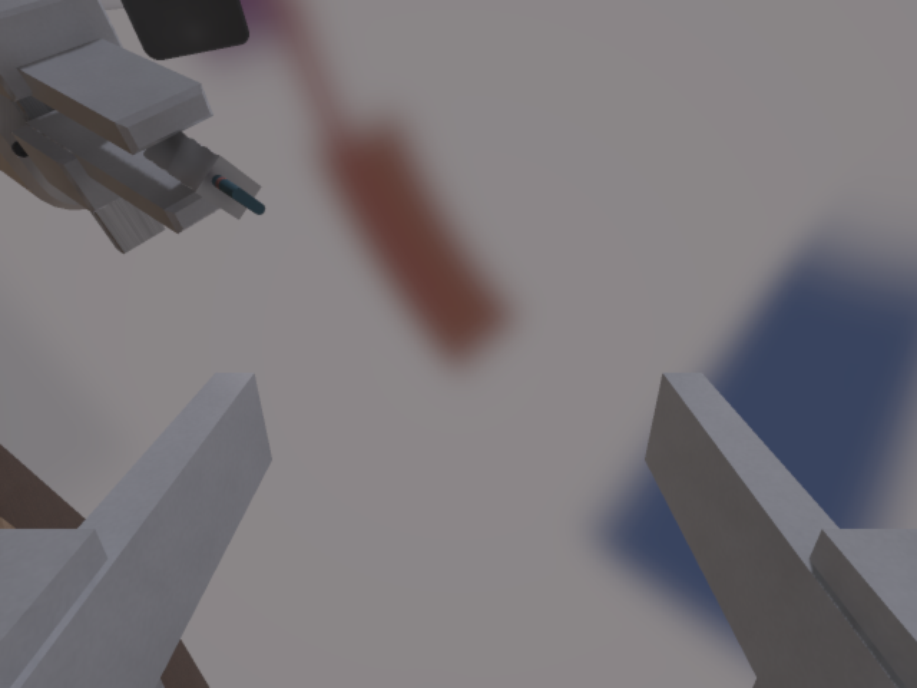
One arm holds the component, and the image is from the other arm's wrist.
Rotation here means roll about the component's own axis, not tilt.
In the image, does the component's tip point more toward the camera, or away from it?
toward
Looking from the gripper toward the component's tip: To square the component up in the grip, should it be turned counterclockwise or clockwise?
counterclockwise
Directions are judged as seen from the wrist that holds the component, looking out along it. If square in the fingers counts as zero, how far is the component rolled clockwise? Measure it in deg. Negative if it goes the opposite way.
+30
